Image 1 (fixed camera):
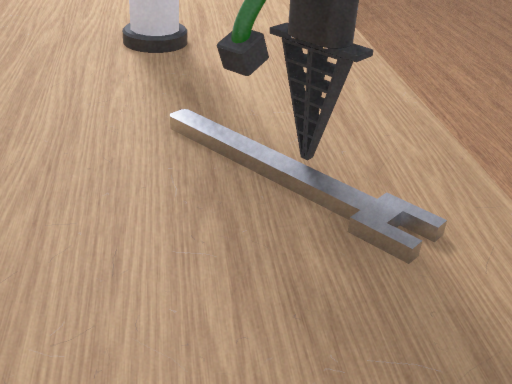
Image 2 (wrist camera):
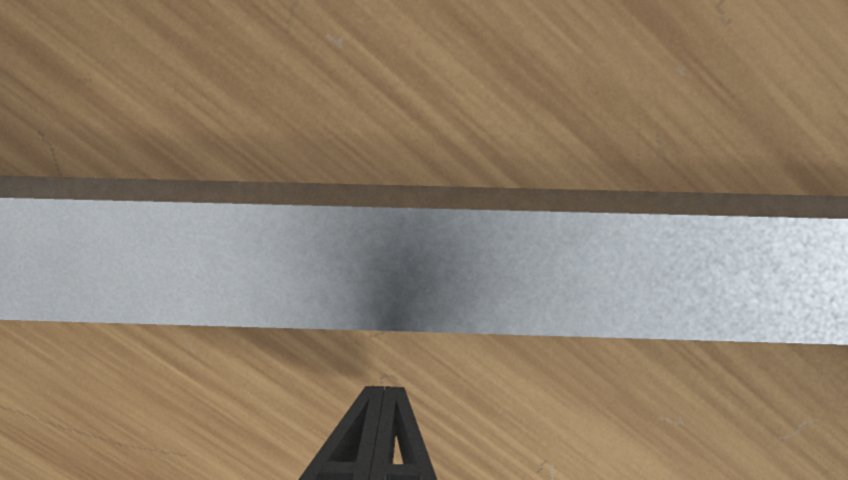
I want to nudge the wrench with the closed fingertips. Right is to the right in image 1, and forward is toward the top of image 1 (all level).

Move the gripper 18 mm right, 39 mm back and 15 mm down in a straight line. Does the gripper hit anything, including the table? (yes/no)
yes
